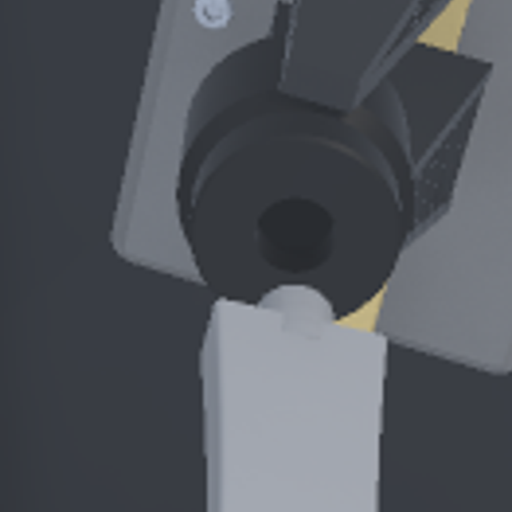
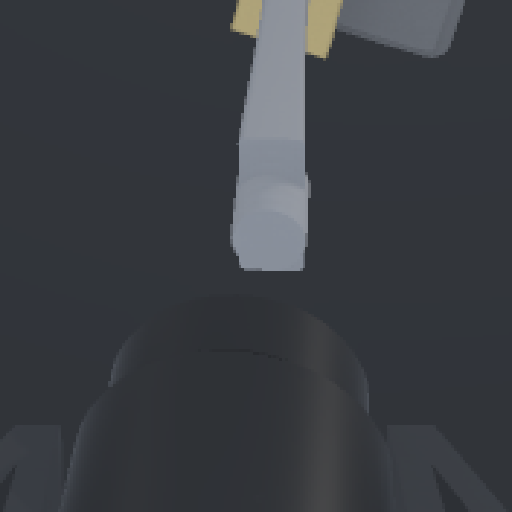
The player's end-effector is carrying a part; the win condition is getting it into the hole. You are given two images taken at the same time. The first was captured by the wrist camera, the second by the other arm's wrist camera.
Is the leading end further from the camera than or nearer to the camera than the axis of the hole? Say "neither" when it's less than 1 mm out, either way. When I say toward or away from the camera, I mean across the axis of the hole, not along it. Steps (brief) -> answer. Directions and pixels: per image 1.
Image 1: leading end at (294, 319), hole at (295, 235)
Image 2: leading end at (268, 241), hole at (239, 394)
Let g be the gap along the axis, d the offset away from image 1's camera, and s the offset to the right in image 1
s ≈ -0.1 mm
In image 1 it looks 6.6 mm out along the axis: 0.42 g + 0.91 d = 6.6
In image 2 it looks 12.3 mm out along the axis: 0.67 g + 0.12 d + 0.73 s = 12.3
Solving: g = 18.7 mm, d = -1.4 mm
So: nearer
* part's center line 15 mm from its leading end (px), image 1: (293, 413)
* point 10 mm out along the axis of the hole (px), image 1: (295, 286)
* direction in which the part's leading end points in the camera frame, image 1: [0.00, -0.43, 0.90]
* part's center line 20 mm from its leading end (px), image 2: (278, 111)
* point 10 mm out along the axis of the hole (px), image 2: (247, 304)
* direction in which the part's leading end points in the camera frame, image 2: [-0.07, 0.43, -0.90]
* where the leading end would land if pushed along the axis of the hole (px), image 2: (256, 399)
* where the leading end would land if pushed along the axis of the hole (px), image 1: (294, 222)
